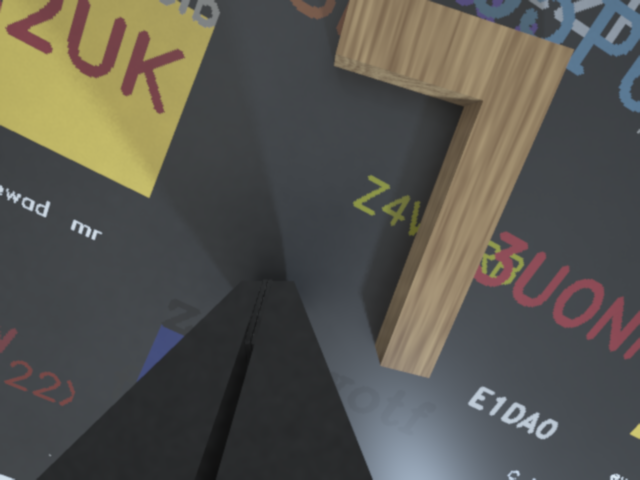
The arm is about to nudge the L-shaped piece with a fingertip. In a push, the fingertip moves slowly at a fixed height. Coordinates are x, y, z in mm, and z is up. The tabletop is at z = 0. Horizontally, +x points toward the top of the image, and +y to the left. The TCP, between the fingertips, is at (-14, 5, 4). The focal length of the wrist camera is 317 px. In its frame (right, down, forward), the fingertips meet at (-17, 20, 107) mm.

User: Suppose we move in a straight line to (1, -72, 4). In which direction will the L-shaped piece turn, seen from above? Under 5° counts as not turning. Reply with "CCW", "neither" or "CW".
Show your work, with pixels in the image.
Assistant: The push goes from (269, 300) to (503, 259).
In the image, it goes mostly right.
The center of mass is at (445, 179).
The push's line passes below the center of mass.
Pushing right, below the center of mass, turns it counterclockwise.
Answer: CCW

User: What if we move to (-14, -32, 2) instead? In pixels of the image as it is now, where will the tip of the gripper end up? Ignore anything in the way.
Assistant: (377, 297)

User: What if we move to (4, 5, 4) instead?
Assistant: (267, 249)

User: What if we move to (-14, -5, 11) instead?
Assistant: (296, 310)

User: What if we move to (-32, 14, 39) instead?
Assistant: (212, 431)
